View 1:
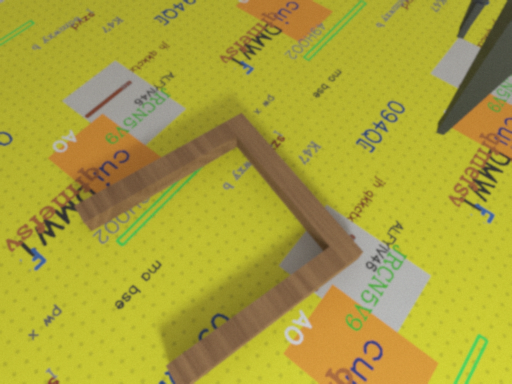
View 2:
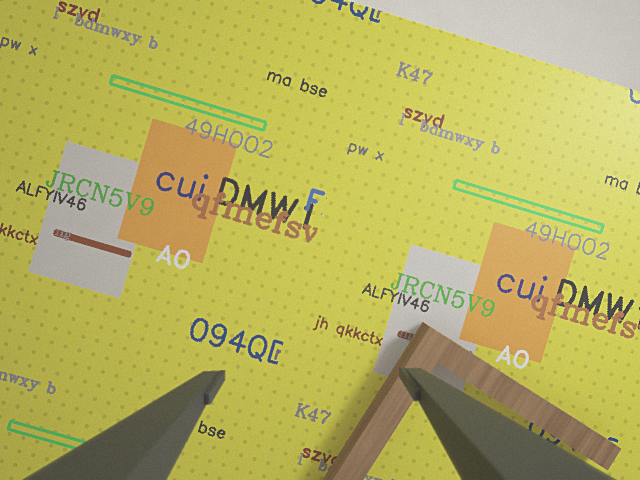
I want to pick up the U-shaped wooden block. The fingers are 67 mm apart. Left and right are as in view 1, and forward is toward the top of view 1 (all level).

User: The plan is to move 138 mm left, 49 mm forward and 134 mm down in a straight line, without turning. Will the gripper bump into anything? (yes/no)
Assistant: yes
